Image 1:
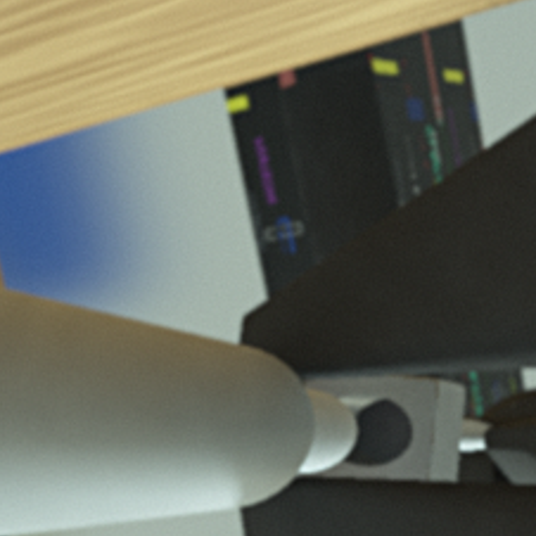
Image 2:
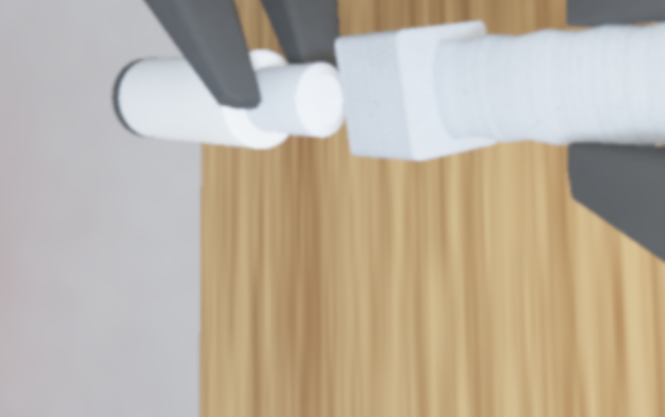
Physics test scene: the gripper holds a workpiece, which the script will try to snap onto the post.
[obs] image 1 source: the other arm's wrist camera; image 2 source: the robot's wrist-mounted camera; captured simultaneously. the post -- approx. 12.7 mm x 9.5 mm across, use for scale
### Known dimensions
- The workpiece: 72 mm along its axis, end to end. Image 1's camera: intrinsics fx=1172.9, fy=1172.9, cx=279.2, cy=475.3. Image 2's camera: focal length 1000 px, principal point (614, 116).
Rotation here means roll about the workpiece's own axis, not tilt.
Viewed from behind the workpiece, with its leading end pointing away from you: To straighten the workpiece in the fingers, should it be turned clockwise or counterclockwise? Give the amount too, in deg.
Clockwise, 8°
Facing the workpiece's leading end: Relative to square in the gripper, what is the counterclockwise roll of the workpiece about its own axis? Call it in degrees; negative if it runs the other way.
-8
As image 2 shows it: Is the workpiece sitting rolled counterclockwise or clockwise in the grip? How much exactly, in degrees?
Counterclockwise, 8°
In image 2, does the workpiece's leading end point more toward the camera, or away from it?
Away
